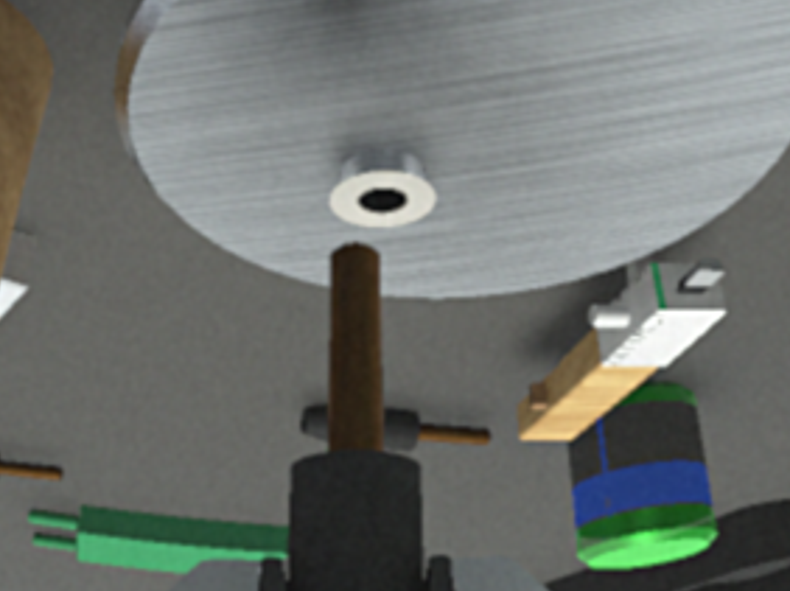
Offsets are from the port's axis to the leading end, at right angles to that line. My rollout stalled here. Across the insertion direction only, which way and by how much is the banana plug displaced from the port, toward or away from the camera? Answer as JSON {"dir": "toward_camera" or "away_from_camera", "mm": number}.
{"dir": "toward_camera", "mm": 10}
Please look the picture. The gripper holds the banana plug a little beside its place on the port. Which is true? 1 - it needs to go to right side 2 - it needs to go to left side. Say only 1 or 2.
1
